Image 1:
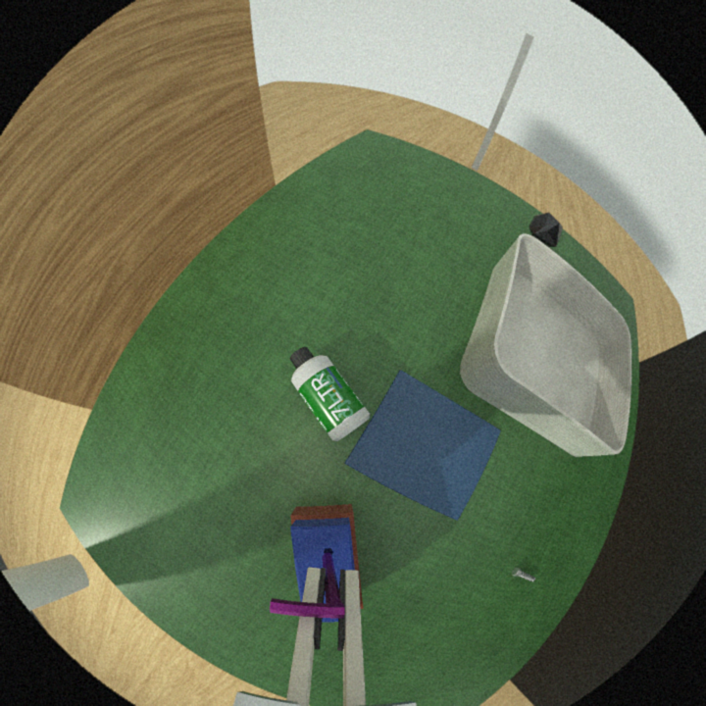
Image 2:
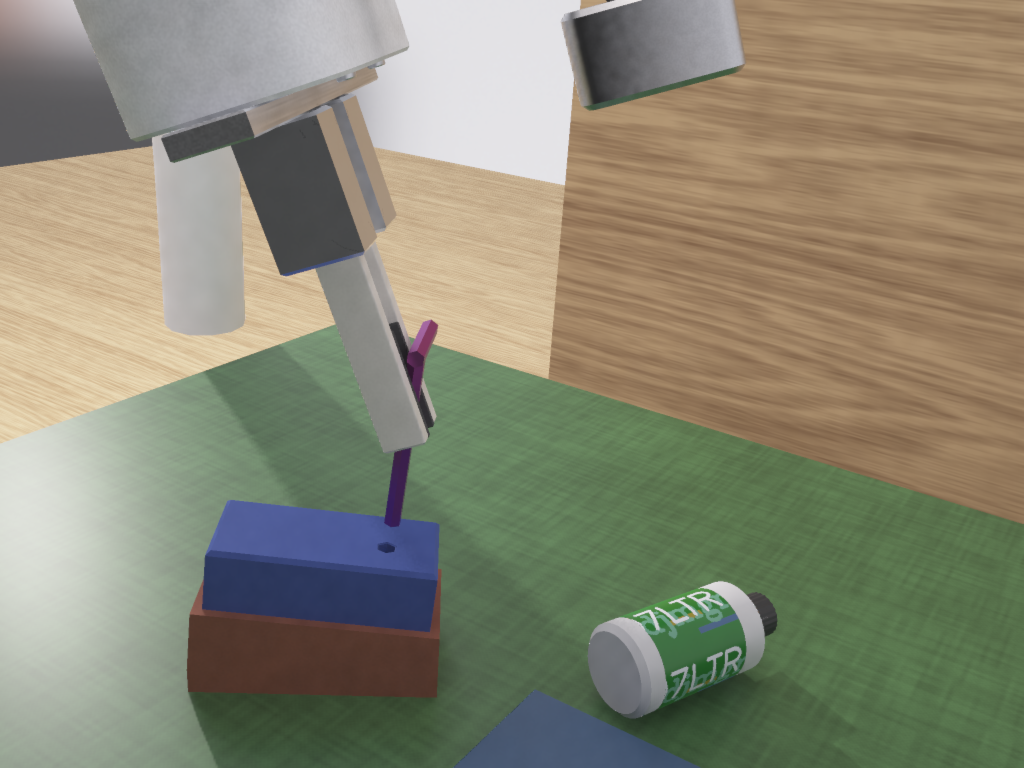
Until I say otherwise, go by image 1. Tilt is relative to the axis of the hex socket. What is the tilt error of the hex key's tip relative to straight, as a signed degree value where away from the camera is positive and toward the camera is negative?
+2°
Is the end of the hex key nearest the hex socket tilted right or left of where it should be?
left
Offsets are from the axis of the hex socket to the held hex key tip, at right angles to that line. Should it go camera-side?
No.
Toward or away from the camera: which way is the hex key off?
Toward the camera
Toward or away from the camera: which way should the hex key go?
Away from the camera
